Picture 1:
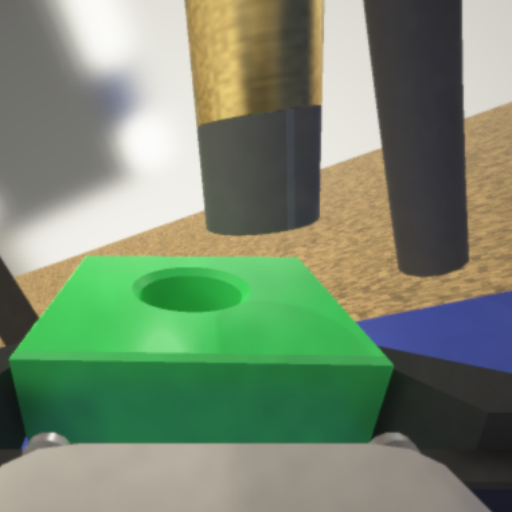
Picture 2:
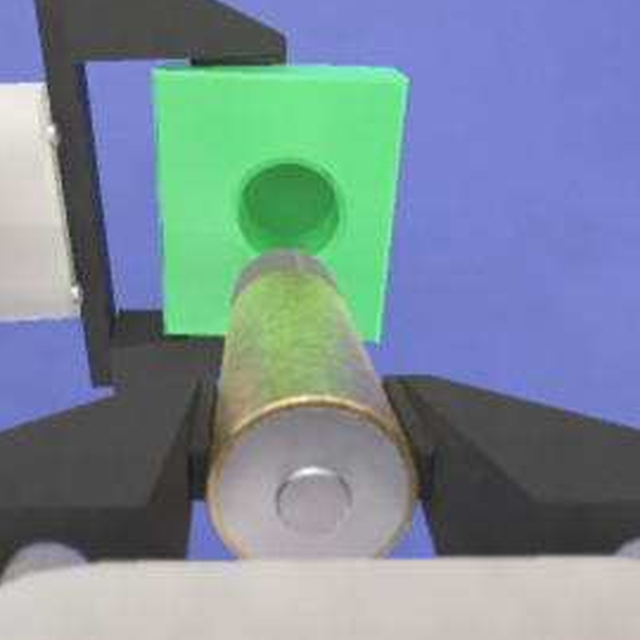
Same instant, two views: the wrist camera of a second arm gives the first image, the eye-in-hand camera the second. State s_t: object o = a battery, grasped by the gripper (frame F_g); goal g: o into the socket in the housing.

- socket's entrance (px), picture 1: (190, 286)
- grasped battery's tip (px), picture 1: (260, 223)
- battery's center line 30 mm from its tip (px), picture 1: (253, 36)
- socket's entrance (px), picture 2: (288, 216)
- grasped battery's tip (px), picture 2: (284, 300)
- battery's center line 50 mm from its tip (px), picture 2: (300, 408)
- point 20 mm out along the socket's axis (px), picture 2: (287, 248)
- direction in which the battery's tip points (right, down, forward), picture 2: [-0.02, -0.31, 0.95]
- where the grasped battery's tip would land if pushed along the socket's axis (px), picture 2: (285, 276)
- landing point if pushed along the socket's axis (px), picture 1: (253, 287)
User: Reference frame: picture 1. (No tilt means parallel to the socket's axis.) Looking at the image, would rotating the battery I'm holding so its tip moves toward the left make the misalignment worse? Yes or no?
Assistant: No
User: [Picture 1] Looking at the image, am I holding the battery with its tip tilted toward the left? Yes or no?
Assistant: No
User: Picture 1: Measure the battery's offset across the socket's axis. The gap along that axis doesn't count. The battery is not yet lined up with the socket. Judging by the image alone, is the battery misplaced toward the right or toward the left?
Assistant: Toward the right
